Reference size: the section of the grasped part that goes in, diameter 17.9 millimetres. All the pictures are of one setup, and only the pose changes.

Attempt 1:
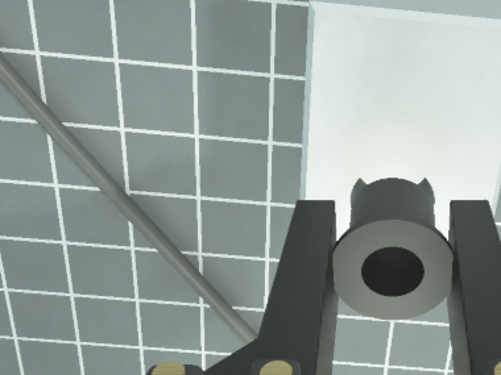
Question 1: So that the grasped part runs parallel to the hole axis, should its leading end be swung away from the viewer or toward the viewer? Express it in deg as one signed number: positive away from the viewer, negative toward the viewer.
0
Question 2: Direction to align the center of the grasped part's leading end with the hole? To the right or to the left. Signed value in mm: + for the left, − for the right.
0.0
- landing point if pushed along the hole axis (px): (392, 201)

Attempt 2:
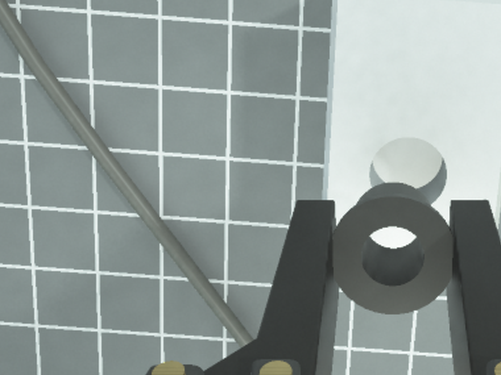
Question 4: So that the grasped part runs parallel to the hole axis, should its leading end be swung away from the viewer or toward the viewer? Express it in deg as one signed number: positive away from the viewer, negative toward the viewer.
0
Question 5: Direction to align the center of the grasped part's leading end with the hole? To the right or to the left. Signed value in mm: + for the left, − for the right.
-3.6
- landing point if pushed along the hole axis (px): (393, 194)

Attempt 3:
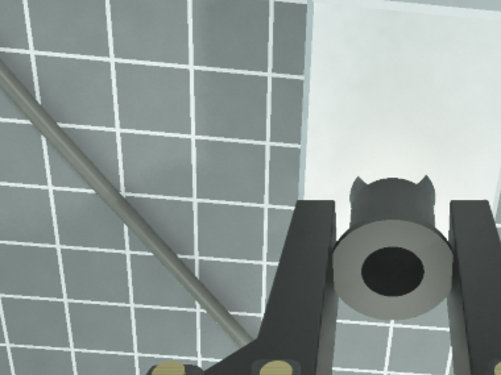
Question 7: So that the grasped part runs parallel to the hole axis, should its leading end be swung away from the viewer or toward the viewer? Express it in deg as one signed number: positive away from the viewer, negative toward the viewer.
1
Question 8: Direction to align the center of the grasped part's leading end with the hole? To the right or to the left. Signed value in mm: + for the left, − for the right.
-0.1
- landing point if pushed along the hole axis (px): (392, 206)

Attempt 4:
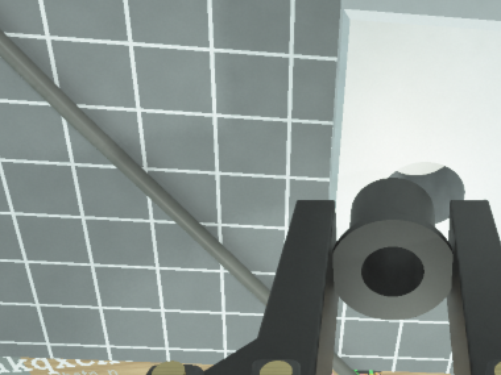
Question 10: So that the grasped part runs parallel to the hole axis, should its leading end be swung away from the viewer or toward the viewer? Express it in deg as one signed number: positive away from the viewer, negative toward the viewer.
-8
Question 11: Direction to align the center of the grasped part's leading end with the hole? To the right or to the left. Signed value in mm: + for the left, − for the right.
-6.9
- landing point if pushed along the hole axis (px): (391, 193)

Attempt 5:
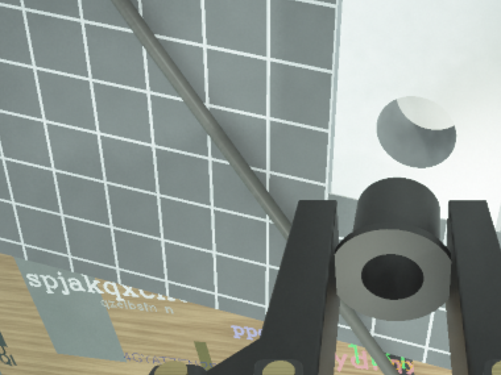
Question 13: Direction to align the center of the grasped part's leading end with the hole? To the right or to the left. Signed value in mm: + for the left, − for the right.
3.4
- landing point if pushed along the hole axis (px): (417, 165)

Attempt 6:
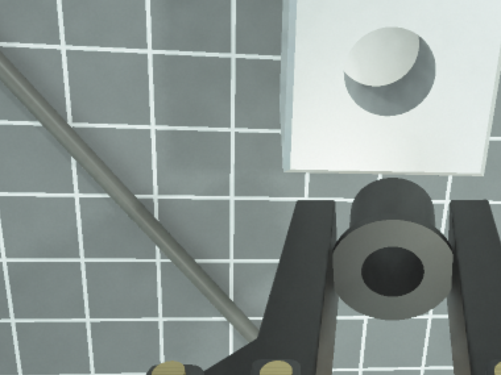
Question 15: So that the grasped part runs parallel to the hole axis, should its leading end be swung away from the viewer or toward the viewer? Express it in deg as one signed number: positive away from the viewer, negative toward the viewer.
2
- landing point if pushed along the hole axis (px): (390, 206)

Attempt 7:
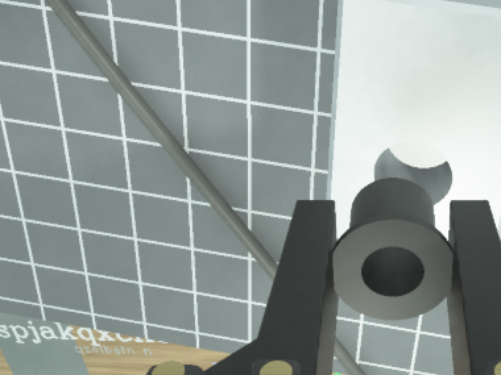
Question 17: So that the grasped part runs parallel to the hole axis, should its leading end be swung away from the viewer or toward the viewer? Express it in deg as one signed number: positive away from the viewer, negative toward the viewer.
-4
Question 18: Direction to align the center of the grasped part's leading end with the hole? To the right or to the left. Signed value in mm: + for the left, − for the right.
-2.5
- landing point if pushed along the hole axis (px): (403, 170)
